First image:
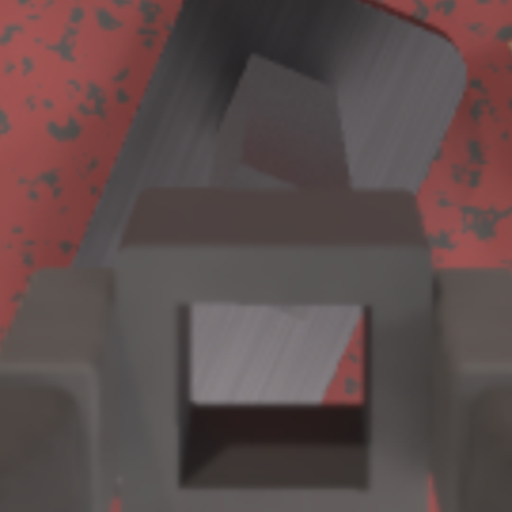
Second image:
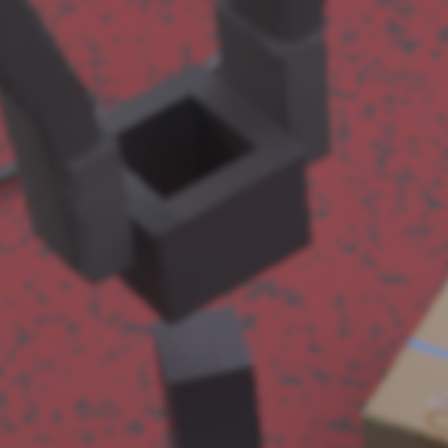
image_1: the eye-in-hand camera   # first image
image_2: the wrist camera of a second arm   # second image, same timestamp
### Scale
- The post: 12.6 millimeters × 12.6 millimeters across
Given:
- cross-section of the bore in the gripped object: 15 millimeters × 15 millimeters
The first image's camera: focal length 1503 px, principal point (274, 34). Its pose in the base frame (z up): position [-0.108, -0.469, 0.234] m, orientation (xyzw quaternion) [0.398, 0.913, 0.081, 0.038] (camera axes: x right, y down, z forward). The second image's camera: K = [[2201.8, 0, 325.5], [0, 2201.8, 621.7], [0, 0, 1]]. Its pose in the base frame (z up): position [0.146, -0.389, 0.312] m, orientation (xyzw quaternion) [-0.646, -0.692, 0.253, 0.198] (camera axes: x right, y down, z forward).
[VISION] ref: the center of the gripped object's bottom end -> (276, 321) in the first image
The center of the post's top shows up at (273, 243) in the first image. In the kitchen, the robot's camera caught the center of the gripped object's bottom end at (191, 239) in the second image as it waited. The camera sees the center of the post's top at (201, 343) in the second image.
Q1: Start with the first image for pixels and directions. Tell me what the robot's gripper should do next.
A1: Roll the gripped object 23 degrees clockwise, as seen from its rear end. Then push it straight on.
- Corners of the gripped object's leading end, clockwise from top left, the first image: (137, 186), (417, 188), (412, 452), (141, 450)
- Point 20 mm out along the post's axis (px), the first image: (272, 315)
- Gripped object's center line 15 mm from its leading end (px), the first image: (274, 391)
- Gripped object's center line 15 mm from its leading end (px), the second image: (178, 153)
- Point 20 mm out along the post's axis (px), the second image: (187, 238)
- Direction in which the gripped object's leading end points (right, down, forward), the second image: [0.06, 0.60, 0.80]
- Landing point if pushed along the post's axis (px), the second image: (205, 344)
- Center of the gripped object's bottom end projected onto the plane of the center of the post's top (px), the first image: (277, 248)
